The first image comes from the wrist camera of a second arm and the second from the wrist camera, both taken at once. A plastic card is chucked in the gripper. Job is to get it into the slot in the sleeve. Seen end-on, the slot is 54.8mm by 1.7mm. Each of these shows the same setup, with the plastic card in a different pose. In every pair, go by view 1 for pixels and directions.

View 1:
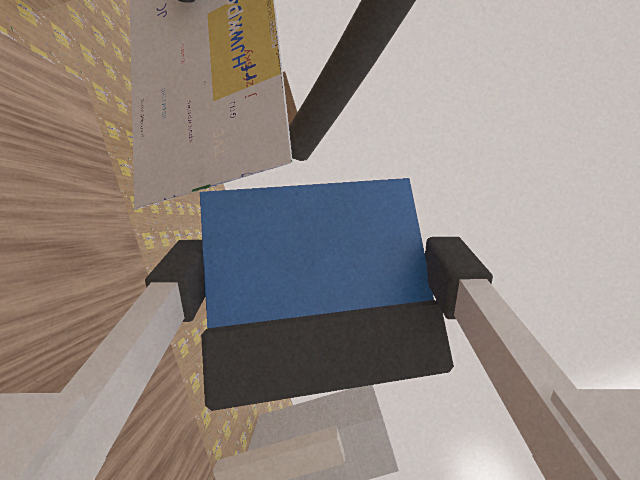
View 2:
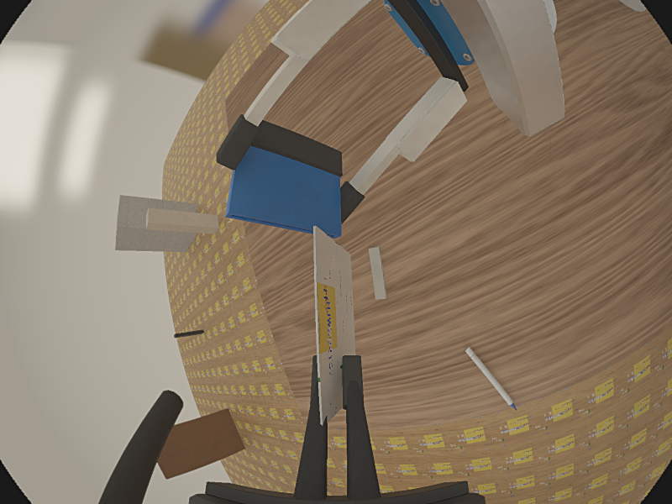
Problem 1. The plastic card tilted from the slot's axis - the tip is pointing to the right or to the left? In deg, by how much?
left, 0.4 degrees

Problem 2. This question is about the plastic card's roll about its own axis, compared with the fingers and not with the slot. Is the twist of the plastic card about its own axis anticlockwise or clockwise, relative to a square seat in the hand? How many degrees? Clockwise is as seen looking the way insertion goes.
anticlockwise, 19.5 degrees

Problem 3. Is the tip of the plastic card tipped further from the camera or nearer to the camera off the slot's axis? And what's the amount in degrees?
further, 2.6 degrees
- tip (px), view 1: (205, 188)

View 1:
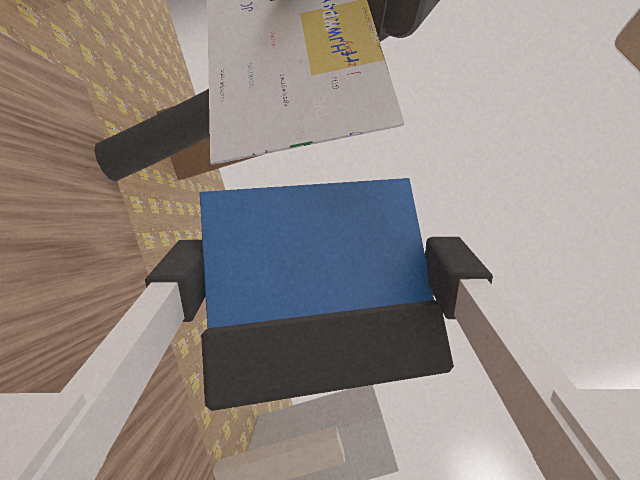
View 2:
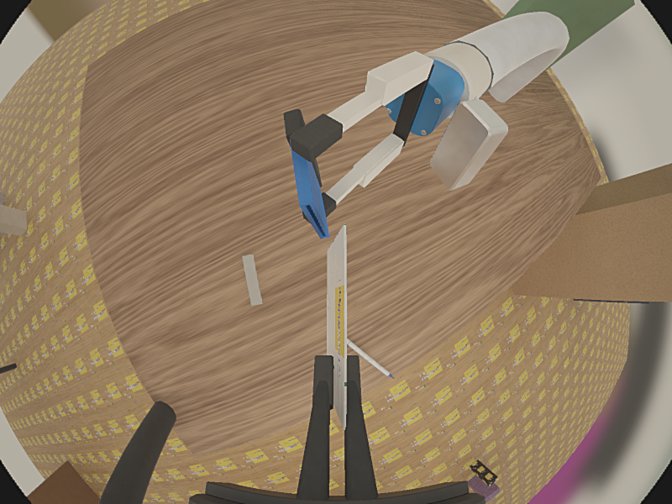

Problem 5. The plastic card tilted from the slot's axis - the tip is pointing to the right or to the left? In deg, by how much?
right, 0.9 degrees

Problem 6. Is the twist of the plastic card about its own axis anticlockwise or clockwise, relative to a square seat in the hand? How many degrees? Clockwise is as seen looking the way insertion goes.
clockwise, 9.2 degrees

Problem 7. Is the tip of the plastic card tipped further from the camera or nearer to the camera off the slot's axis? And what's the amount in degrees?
nearer, 11.0 degrees
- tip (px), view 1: (306, 145)
